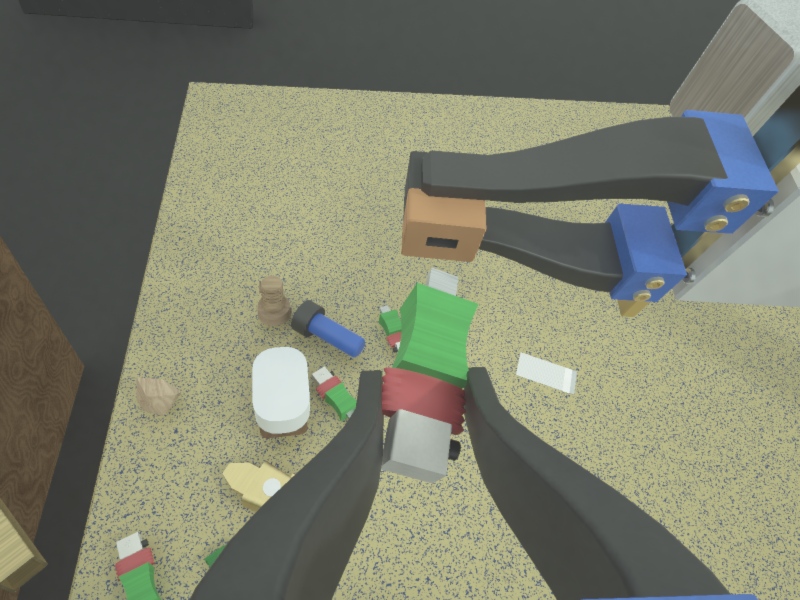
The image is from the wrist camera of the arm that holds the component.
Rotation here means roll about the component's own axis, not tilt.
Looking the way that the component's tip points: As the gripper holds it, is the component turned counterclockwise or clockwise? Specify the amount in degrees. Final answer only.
Clockwise, 20 deg

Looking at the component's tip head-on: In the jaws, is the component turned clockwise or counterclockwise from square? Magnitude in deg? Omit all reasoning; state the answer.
Counterclockwise, 20 deg

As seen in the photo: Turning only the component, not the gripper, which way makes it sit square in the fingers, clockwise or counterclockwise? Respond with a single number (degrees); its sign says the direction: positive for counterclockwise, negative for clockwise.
20

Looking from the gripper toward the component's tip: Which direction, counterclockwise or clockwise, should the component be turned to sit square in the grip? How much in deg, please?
Counterclockwise, 20 deg
